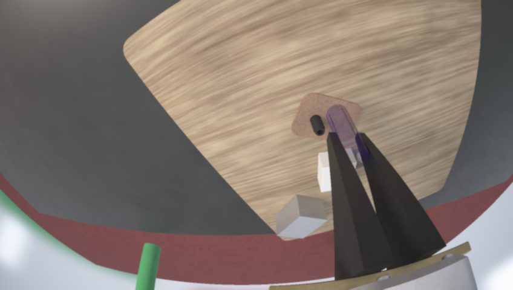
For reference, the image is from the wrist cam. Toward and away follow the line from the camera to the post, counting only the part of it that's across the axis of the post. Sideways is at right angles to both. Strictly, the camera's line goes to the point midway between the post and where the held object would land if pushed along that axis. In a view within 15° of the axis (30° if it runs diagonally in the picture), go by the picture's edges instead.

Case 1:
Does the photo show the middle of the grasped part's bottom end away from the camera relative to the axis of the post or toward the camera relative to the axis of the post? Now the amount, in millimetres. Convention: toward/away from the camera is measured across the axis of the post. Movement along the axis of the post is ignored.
Toward, 23.4 mm

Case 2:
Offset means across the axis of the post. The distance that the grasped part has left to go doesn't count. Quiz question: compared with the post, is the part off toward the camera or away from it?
Toward it

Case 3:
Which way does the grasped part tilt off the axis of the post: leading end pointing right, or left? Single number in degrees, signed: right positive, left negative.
1

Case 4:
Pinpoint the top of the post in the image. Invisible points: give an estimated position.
(320, 132)

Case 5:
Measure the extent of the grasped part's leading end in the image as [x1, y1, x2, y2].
[325, 104, 346, 121]

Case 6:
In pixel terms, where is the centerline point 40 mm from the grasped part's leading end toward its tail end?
(353, 151)

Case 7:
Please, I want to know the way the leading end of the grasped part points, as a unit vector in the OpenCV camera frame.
[0.00, -0.69, 0.72]

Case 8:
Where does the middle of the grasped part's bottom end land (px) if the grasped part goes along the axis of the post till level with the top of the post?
(331, 103)

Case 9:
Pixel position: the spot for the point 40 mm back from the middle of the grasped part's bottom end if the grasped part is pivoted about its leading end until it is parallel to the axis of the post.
(354, 150)
